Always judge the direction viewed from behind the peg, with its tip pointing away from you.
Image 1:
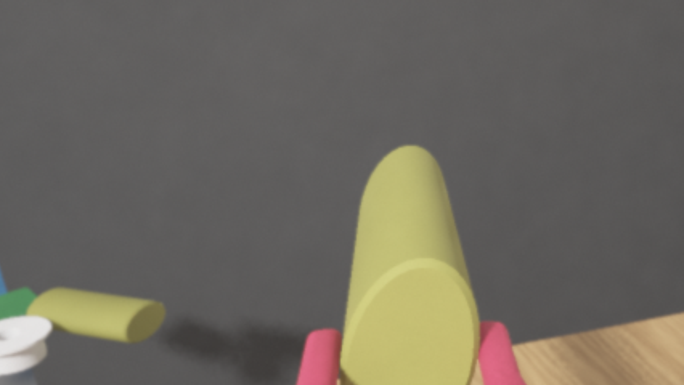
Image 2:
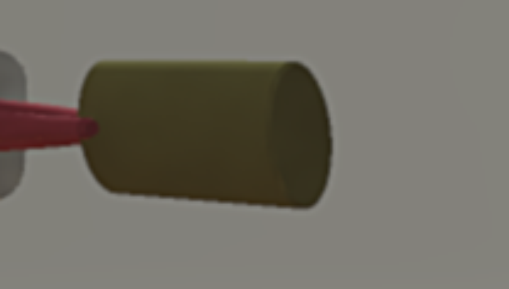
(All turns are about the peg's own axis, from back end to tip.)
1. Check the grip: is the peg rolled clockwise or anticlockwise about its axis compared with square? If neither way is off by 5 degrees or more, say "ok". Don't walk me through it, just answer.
clockwise
